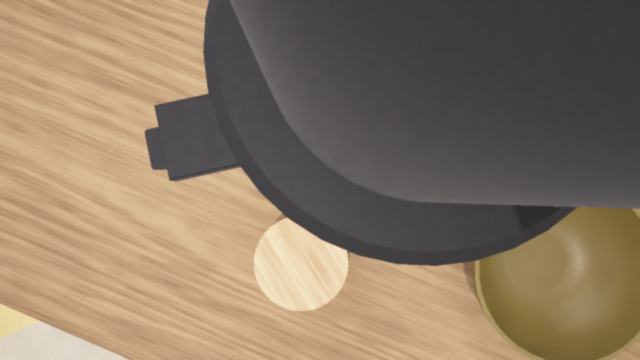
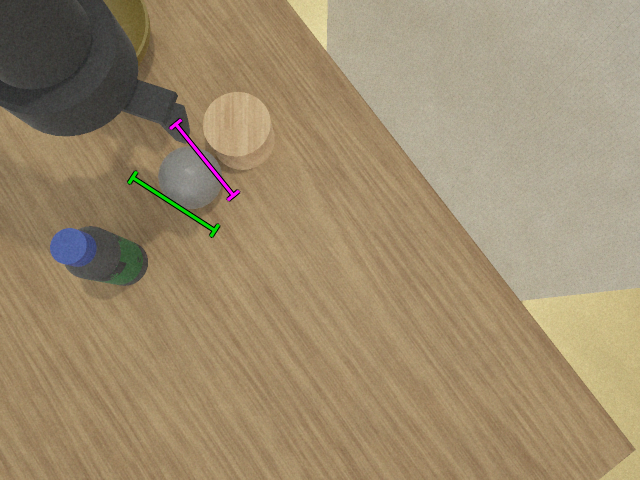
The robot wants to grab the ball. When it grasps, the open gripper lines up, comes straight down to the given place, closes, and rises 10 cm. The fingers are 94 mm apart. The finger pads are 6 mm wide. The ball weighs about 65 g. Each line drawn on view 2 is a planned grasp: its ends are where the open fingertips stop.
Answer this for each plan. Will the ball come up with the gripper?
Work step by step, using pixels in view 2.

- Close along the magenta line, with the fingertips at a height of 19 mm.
Open fingertips: (175, 124) and (233, 195)
Way in: clear.
The fingers overlap it by 34 mm from their tips.
They only catch its edge, so the first finger pushes it aside.
Answer: No
